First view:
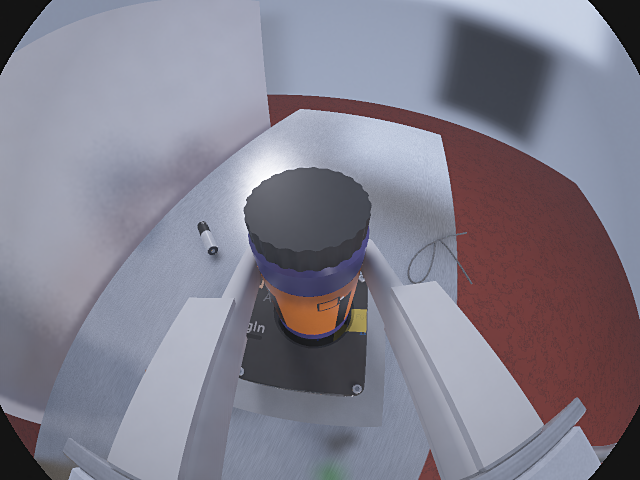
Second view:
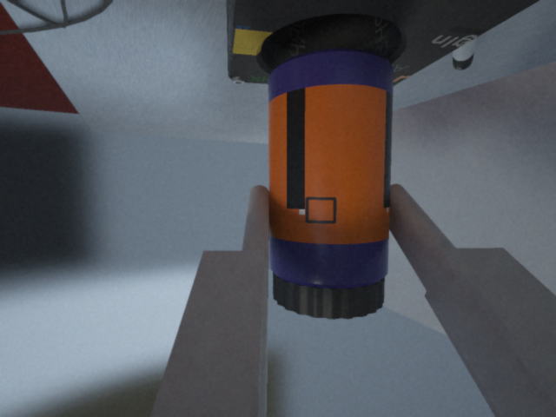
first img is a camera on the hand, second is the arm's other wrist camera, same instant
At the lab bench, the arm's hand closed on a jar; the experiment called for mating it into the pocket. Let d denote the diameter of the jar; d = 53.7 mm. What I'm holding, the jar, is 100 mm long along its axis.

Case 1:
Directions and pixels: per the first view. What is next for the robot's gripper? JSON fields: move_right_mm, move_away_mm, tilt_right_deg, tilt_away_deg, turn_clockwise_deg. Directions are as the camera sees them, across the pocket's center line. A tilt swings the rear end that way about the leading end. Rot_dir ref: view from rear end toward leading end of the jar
{"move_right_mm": 0.2, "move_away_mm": 0.3, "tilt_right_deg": 0, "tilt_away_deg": 0, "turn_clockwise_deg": 0}
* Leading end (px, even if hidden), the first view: (313, 305)
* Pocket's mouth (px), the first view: (313, 309)
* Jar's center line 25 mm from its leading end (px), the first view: (312, 290)
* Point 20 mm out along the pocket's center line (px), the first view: (313, 298)
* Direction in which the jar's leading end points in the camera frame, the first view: [0.00, 0.65, 0.76]
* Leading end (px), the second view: (328, 75)
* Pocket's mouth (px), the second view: (327, 57)
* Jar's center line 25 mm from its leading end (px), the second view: (327, 132)
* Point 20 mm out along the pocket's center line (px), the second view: (327, 103)
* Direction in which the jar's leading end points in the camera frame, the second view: [-0.01, -1.00, -0.08]
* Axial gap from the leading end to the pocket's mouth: 7.8 mm
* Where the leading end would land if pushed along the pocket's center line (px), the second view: (328, 57)
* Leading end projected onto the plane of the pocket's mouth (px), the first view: (313, 309)
